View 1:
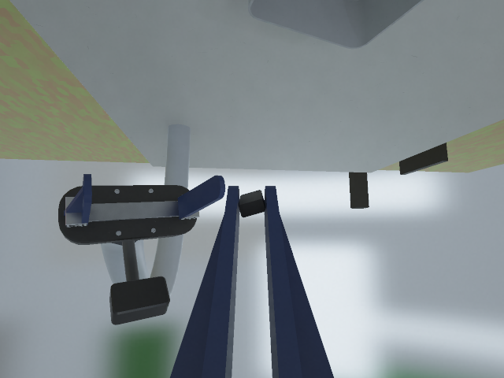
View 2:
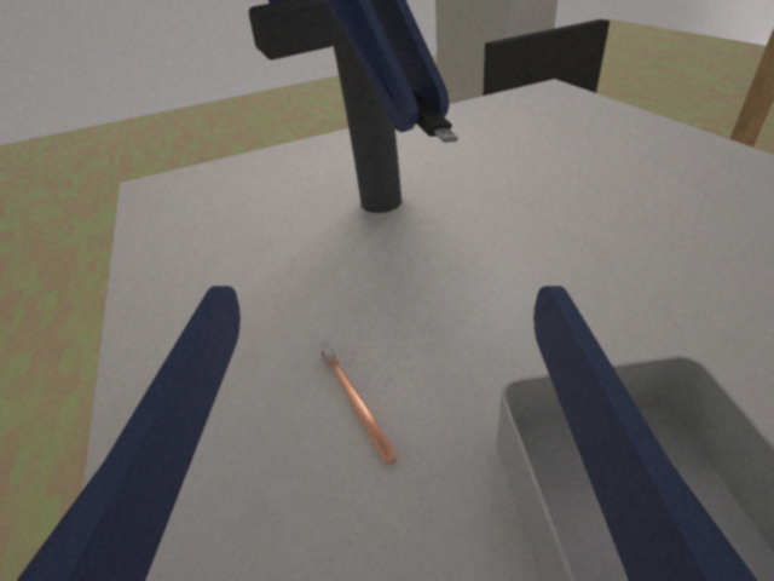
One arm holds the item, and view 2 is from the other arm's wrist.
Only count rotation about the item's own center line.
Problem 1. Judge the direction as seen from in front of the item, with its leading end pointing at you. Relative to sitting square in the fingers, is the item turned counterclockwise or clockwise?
clockwise
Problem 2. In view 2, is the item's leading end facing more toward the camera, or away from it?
toward
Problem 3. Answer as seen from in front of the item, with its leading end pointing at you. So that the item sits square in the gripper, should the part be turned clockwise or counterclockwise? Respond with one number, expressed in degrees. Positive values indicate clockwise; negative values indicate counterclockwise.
-16
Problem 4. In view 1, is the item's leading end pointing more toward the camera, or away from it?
away
